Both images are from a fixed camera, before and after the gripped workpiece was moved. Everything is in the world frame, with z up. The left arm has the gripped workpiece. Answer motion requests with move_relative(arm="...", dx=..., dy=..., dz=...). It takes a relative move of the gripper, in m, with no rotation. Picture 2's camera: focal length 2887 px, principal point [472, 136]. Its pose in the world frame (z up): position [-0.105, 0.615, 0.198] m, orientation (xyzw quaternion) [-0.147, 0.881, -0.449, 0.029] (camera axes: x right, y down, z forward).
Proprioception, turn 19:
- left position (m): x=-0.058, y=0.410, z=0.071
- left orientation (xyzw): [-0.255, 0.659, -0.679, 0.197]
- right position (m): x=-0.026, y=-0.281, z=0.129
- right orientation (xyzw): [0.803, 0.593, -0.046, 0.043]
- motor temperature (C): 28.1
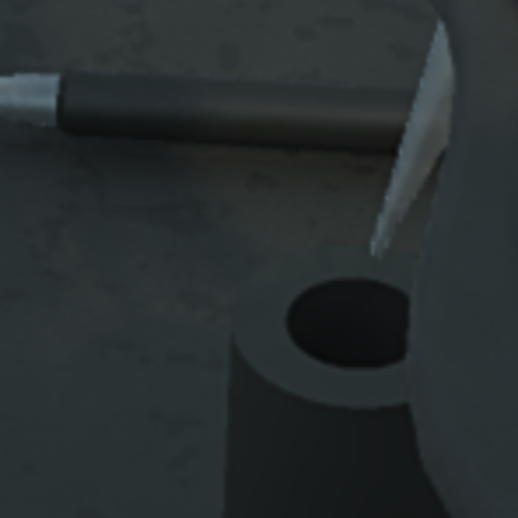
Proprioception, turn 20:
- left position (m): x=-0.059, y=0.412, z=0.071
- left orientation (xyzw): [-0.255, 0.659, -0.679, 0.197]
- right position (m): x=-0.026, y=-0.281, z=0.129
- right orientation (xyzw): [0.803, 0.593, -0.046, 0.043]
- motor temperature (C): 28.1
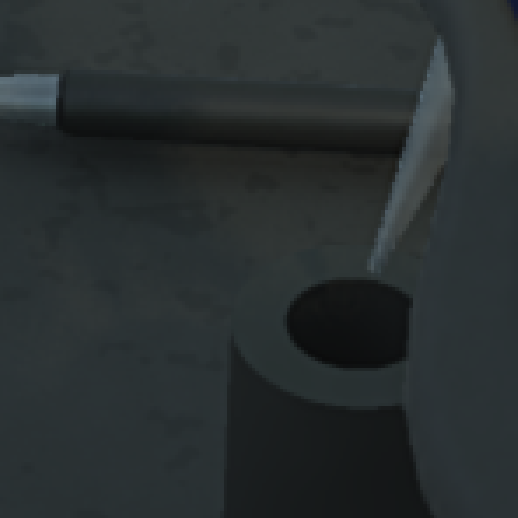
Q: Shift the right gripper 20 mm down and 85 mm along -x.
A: move_relative(arm="right", dx=-0.085, dy=0.000, dz=-0.020)
